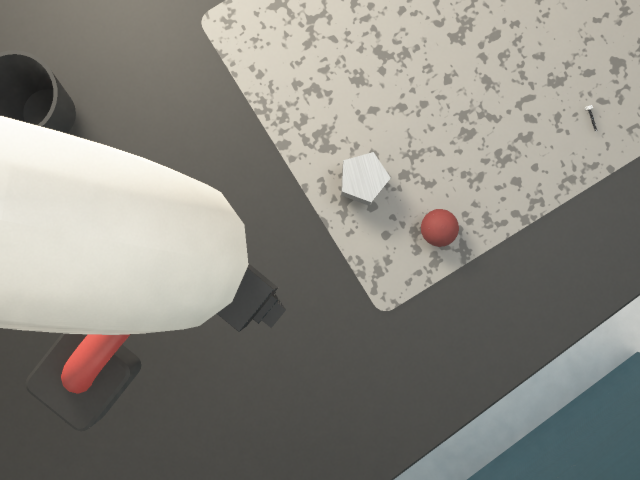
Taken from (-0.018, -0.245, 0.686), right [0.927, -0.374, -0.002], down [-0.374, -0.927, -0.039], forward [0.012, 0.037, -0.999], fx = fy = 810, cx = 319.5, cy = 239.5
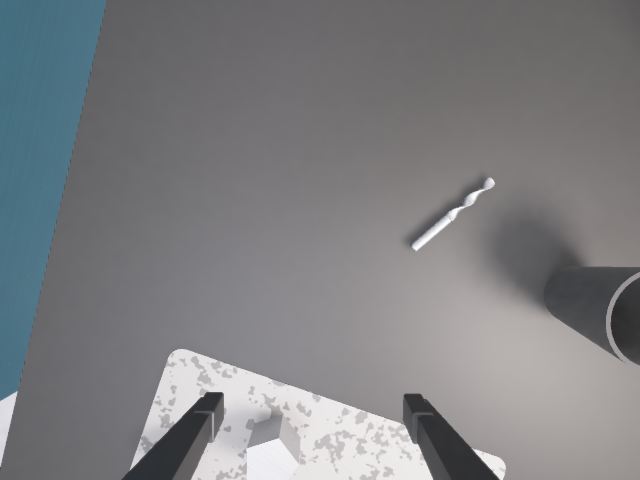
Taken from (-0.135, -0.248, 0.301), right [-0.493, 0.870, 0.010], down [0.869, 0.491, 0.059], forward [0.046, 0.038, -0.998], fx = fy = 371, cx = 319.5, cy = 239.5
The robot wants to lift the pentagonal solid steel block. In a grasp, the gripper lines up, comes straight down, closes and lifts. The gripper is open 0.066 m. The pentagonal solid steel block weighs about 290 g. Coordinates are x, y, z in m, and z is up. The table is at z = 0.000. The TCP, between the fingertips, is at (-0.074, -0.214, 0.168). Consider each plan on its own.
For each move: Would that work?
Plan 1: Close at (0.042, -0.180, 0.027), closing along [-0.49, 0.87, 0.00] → Yes
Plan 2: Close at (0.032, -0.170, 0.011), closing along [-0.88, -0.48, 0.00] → No
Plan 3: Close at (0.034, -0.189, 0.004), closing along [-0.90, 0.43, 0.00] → Yes
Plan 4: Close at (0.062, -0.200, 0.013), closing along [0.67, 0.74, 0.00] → No
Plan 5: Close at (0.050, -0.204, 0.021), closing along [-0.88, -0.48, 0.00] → Yes
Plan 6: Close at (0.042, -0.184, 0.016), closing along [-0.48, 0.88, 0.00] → Yes
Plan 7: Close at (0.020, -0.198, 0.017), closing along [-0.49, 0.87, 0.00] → No
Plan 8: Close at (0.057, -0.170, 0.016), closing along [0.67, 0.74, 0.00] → No
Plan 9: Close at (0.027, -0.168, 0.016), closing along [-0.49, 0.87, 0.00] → No
